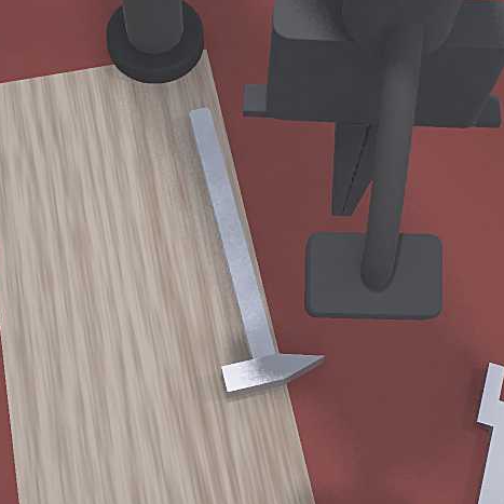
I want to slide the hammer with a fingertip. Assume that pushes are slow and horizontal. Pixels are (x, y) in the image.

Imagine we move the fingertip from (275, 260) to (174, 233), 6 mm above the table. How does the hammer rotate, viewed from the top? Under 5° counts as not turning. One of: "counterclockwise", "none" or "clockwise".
counterclockwise
